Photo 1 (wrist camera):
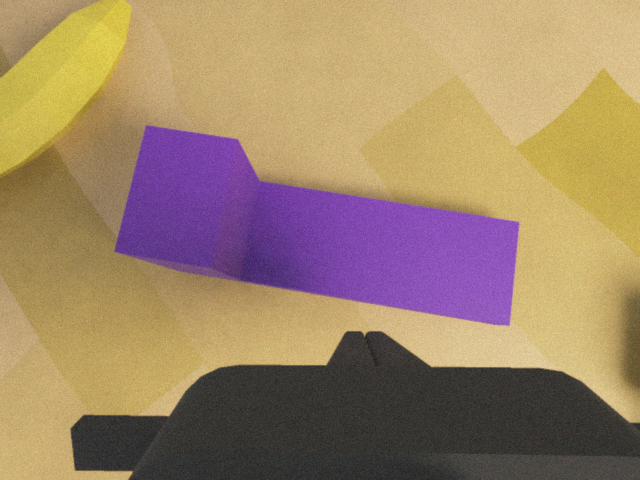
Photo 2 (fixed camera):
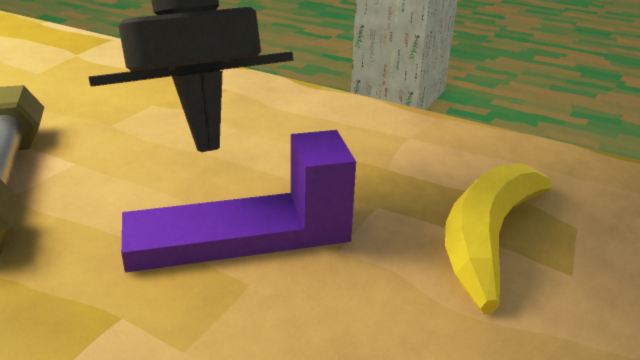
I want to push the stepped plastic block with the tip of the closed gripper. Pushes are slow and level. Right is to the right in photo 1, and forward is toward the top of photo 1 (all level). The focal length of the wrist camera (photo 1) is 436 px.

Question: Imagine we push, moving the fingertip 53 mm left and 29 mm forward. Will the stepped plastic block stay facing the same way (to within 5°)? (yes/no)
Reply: no

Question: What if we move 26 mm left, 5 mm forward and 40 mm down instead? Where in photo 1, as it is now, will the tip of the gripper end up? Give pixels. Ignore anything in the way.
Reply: (295, 326)

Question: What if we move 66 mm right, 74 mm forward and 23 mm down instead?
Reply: (520, 153)

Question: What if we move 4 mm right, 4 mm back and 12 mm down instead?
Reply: (374, 353)

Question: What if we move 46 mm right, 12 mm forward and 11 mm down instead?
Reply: (492, 306)

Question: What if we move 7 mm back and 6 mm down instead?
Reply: (363, 363)

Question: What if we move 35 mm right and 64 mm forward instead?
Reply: (461, 156)
